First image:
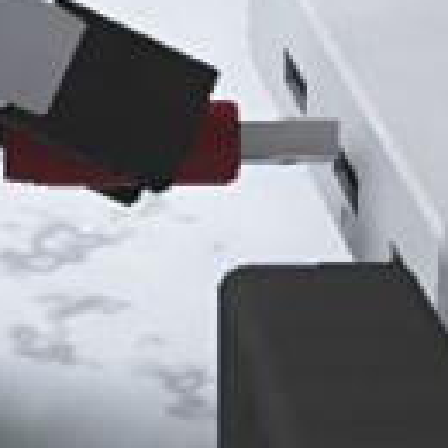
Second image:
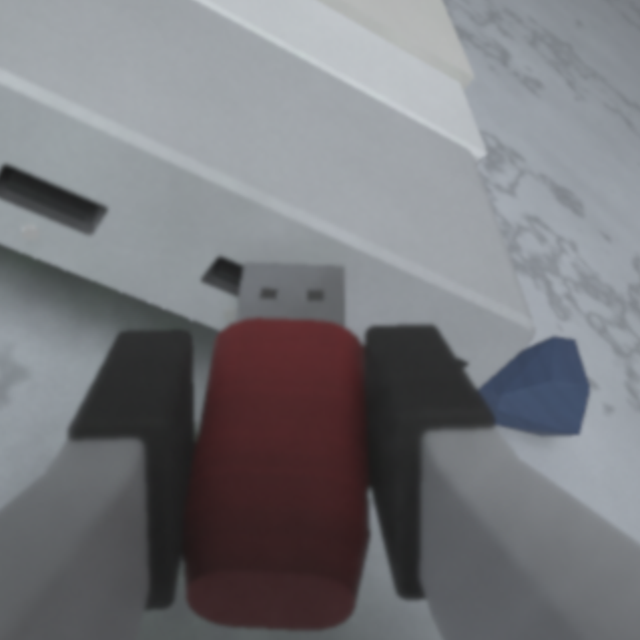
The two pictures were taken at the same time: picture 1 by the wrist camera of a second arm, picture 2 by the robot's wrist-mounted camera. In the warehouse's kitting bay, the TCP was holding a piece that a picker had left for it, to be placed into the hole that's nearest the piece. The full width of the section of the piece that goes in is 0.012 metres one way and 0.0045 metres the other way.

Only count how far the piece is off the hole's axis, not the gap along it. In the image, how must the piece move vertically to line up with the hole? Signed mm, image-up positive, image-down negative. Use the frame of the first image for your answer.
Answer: -4.1 mm
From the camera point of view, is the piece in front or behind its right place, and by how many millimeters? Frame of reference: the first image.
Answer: In front, 4.8 mm
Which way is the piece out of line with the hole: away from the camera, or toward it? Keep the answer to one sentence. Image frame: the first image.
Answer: It is out of line toward the camera.
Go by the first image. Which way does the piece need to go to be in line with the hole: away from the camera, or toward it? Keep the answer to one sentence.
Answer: It needs to go away from the camera.
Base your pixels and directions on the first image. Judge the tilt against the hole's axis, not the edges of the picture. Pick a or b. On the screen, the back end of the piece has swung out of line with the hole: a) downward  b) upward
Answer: b
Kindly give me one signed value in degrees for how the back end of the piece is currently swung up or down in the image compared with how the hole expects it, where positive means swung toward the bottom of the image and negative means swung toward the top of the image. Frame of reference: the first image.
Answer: -3°
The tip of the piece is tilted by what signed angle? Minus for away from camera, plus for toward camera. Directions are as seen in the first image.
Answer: +5°
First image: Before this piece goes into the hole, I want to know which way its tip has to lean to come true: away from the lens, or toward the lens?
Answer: Away from the lens
